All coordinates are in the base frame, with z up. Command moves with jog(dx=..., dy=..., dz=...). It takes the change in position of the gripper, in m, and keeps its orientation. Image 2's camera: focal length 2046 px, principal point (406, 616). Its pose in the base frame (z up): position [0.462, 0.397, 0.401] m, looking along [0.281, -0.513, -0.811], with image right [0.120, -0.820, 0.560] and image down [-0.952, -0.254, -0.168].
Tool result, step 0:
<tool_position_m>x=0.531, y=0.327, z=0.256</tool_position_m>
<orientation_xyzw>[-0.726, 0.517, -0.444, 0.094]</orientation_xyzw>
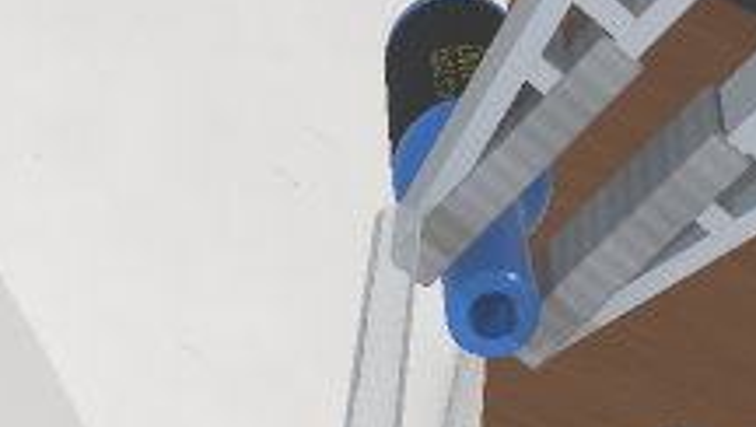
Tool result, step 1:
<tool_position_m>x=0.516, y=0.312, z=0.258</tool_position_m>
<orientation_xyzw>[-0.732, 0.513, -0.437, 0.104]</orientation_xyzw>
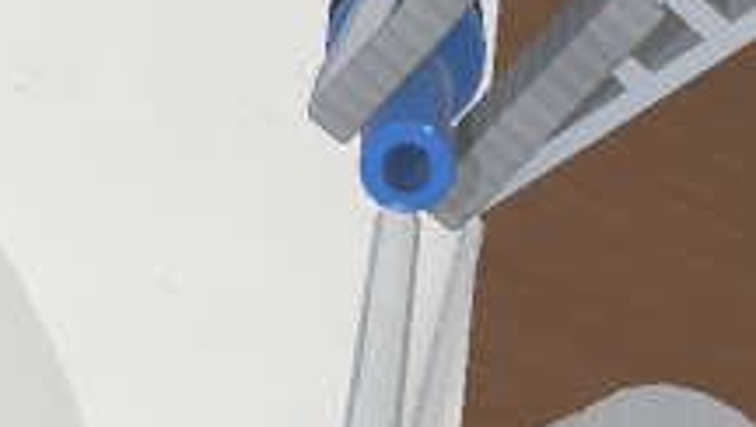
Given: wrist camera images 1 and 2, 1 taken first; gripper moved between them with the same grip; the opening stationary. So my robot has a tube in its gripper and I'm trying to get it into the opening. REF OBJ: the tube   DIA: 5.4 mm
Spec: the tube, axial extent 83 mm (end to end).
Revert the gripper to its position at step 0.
jog(dx=0.015, dy=0.015, dz=-0.002)
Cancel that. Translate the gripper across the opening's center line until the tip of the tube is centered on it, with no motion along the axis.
jog(dx=0.002, dy=0.000, dz=0.002)
